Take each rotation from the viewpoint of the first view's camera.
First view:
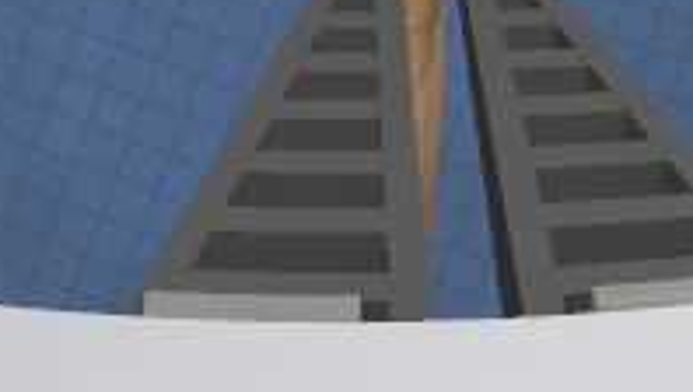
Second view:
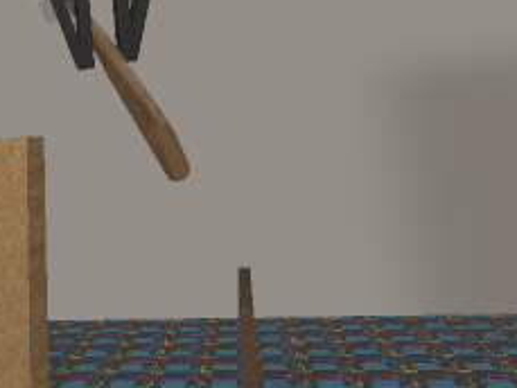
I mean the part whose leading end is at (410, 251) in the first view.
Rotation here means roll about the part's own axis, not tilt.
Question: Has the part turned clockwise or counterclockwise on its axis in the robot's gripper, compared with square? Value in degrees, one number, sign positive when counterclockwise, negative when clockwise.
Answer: -18.7

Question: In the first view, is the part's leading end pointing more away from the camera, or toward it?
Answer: Away
